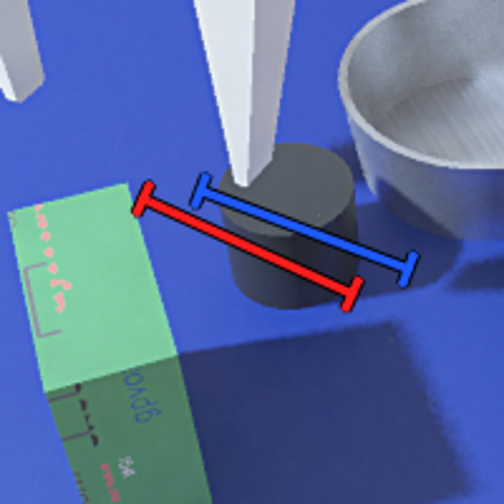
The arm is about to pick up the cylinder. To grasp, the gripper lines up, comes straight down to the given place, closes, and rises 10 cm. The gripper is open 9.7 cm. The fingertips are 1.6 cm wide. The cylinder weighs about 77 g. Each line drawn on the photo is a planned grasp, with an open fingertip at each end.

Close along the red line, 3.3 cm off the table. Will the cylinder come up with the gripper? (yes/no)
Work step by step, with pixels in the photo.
Open fingertips: [143, 198] and [352, 294]
Way in: clear.
The fingers overlap it by 0.8 cm from their tips.
They only catch its edge, so the first finger pushes it aside.
Answer: no
